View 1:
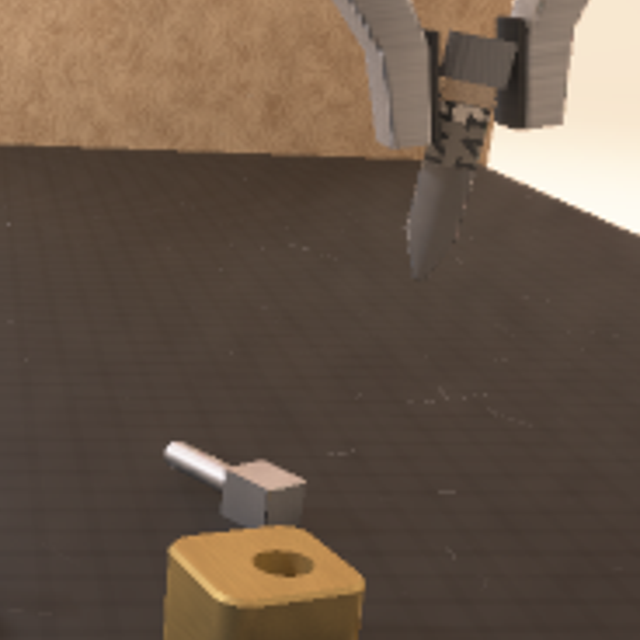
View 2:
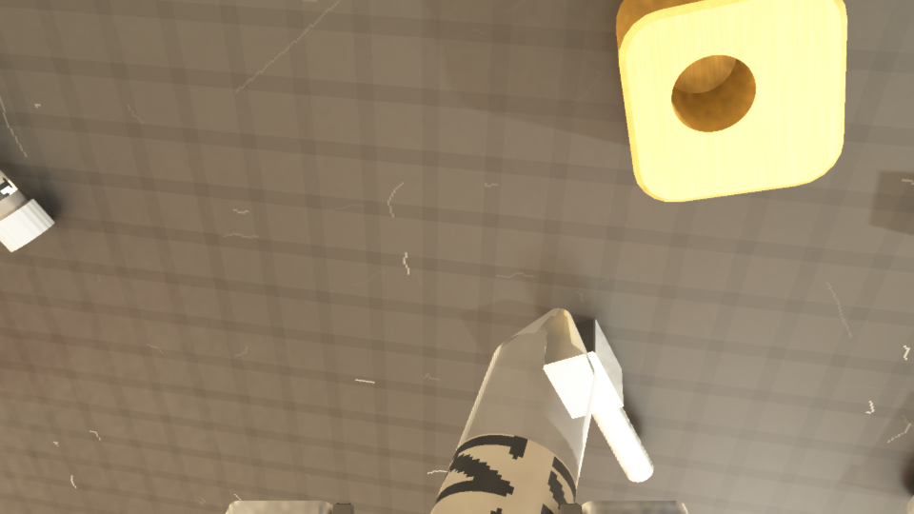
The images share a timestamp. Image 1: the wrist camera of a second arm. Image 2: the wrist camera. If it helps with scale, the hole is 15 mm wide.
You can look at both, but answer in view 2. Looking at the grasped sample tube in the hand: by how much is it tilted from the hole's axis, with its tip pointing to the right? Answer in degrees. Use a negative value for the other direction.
+7
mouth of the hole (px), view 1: (283, 563)
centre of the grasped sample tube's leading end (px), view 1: (419, 279)
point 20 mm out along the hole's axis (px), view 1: (291, 483)
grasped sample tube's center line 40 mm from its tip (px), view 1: (470, 85)
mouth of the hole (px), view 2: (713, 94)
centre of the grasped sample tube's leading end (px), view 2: (559, 317)
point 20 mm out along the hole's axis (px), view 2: (730, 137)
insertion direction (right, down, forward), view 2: [0.17, -0.54, 0.82]
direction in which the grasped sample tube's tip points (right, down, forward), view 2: [0.29, -0.53, 0.80]
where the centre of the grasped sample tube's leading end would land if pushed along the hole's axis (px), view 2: (574, 110)
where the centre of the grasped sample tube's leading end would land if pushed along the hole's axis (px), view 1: (380, 553)
